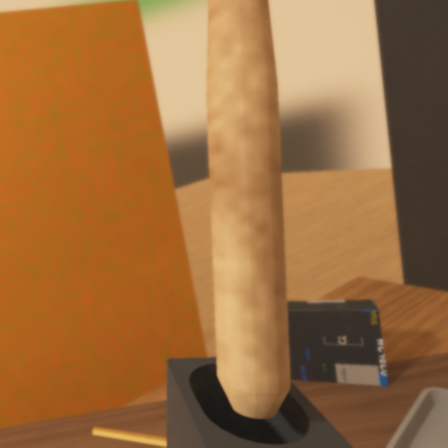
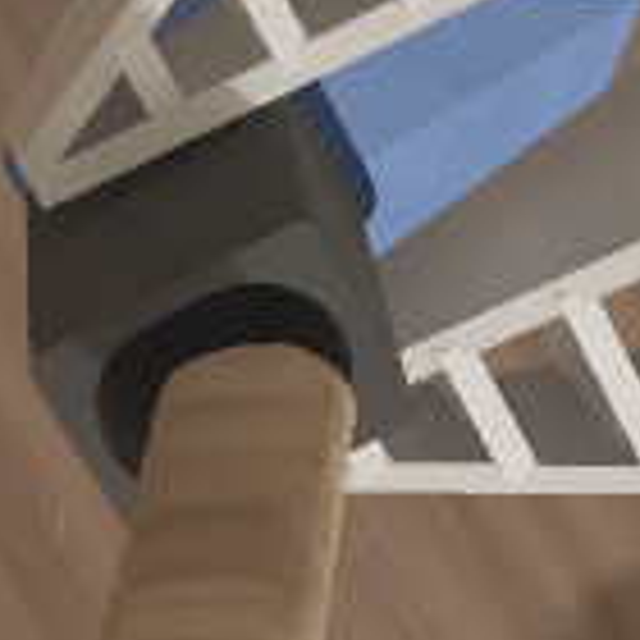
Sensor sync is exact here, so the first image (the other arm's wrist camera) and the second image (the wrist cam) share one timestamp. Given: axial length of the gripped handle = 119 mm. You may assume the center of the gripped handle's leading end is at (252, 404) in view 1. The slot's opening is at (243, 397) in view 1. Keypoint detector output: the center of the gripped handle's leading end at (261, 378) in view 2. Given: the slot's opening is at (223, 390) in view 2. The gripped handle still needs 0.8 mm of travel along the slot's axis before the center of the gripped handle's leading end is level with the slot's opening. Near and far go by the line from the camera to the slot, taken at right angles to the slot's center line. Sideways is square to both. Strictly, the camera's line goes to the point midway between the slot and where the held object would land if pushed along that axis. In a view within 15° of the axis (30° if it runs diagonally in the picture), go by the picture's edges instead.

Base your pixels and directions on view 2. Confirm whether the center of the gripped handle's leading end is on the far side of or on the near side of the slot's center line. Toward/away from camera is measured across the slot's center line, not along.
near side

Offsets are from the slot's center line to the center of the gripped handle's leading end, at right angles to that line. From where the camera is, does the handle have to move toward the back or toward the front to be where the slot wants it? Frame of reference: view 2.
back

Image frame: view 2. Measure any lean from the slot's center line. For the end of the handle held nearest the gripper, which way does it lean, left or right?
left

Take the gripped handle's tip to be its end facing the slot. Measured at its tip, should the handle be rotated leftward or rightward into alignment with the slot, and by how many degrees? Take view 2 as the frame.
Leftward, 10°

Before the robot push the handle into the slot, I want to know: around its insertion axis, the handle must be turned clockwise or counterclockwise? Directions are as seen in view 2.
Counterclockwise

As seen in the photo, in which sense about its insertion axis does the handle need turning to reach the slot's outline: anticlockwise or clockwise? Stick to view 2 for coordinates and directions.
anticlockwise

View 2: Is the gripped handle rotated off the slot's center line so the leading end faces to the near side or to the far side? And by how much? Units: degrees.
near side, 3°

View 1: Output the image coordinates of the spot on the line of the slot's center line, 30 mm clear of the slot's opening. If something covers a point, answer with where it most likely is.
(253, 171)

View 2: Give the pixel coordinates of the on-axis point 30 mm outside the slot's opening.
(258, 616)

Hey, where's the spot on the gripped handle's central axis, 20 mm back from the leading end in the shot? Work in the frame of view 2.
(230, 546)

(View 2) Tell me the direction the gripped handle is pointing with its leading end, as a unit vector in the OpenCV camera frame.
[0.08, -0.54, 0.84]

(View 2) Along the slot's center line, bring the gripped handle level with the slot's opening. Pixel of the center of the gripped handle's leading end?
(260, 372)

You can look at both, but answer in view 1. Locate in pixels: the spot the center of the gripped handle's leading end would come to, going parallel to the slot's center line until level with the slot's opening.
(252, 410)
